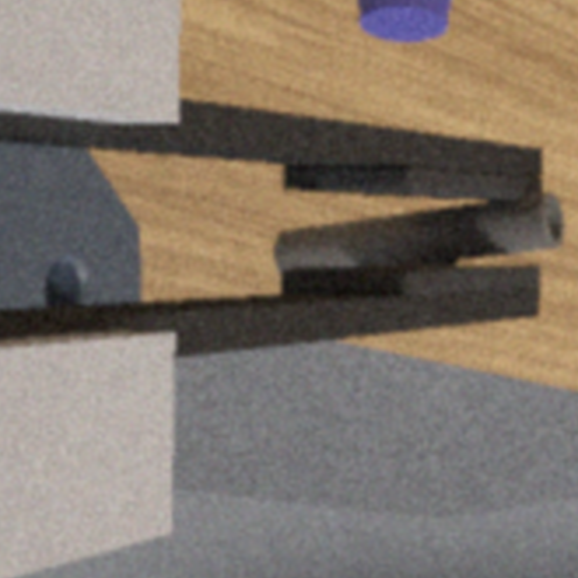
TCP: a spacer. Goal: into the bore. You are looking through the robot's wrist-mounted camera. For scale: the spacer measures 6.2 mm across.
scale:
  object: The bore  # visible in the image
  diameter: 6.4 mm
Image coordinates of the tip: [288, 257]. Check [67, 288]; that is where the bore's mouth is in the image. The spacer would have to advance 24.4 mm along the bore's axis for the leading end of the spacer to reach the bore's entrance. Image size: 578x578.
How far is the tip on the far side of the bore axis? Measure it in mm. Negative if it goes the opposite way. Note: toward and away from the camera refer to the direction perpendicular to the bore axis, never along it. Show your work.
Tip at [288, 257], bore at [67, 288]
Gap along the axis ≈ 24.4 mm
Pushed straight in, it lands at [96, 254]
Its miss has a component of 27.8 px away from the camera
Scale that way ≈ 5.68 px/mm
Offset = 27.8 / 5.68 = 4.9 mm
Final answer: 4.9

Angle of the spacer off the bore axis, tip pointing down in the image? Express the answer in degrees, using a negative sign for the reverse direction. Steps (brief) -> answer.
Tip at [288, 257]
30 mm back along its center line: [539, 221]
If it were straight, that would be at [541, 261]
The difference has a component of 40.2 px up in the image
At about 9.33 px/mm, that's 40.2 / 9.33 = 4.3 mm
Its back end leans asin(4.3 / 30) = 8° that way, so its tip points down in the image
Final answer: 8
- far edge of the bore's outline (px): [85, 288]
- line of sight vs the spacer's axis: 60°
